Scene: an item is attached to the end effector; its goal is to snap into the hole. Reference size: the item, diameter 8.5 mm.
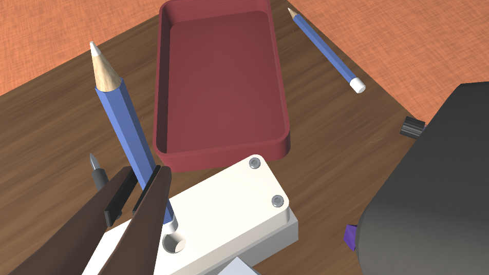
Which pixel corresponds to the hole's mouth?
(174, 240)
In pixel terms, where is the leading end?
(169, 226)
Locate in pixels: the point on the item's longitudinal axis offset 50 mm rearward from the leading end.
(145, 169)
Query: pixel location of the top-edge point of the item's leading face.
(170, 220)
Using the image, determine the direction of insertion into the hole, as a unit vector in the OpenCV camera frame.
[0.10, 0.49, 0.86]
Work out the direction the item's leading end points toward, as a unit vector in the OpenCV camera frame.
[0.02, 0.64, 0.77]
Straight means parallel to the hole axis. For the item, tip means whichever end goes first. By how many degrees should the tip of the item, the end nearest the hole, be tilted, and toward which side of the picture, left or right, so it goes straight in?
5° to the right
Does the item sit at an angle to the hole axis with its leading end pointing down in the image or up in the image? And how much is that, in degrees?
down, 10°
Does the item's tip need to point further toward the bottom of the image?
No
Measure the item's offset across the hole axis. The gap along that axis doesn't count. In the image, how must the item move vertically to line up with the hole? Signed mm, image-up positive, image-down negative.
-5 mm
